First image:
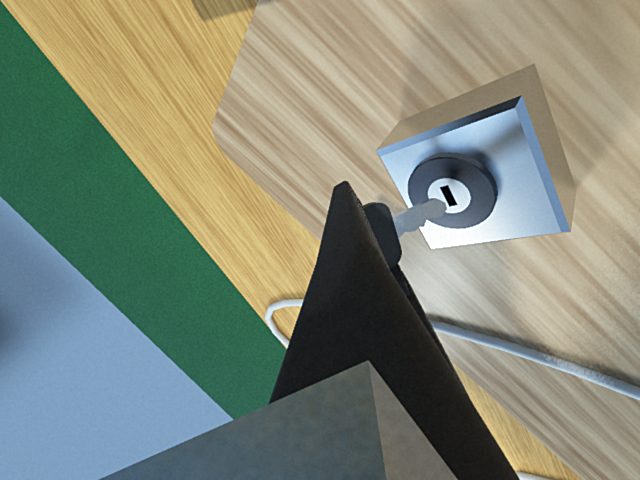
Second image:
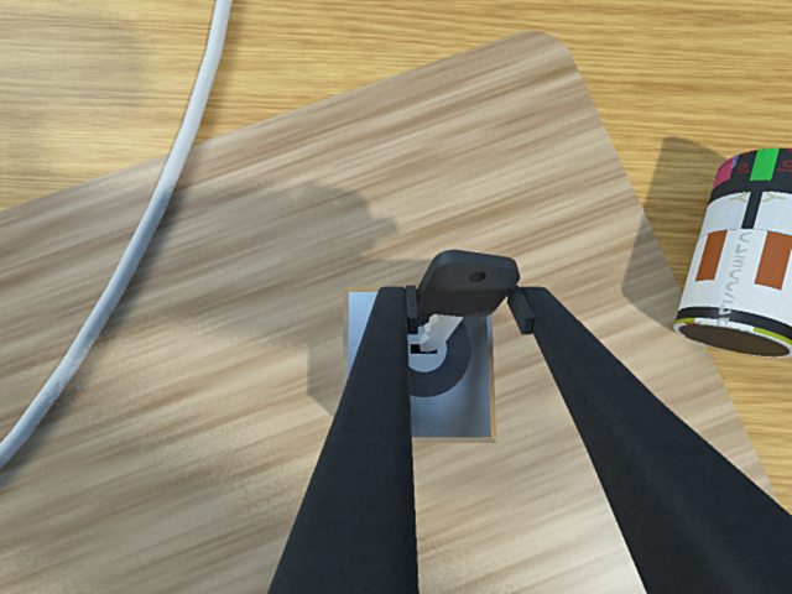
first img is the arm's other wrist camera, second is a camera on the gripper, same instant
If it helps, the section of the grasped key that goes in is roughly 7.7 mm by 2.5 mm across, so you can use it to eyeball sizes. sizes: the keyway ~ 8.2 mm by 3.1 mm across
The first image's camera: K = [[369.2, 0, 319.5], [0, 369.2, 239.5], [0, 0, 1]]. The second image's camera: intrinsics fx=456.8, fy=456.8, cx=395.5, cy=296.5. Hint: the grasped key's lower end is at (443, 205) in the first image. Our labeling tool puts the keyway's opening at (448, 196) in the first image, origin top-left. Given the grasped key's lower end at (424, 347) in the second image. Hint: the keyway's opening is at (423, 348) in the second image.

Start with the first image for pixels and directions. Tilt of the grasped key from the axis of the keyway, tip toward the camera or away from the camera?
Toward

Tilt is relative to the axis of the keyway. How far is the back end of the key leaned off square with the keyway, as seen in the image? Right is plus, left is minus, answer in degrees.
-31.0°

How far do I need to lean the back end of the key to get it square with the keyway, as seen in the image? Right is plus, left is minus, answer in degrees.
31.0°

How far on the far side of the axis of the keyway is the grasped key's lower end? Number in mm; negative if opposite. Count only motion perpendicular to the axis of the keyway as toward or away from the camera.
0.2

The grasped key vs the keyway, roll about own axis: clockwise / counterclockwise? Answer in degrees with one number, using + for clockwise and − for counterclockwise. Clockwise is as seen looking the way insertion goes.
0.4
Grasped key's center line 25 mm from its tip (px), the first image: (379, 235)
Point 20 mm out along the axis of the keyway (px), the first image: (429, 234)
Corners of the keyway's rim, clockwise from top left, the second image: (410, 343), (437, 343), (437, 353), (410, 354)
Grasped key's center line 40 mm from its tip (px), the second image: (482, 261)
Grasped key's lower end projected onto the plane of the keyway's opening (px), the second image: (423, 348)
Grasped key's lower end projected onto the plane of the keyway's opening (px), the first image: (448, 196)

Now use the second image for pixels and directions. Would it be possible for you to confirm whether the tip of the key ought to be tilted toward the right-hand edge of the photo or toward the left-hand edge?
It ought to be tilted toward the right-hand edge.

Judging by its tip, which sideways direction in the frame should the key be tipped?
Right

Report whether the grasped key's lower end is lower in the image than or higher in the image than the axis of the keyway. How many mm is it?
Higher, 0.1 mm
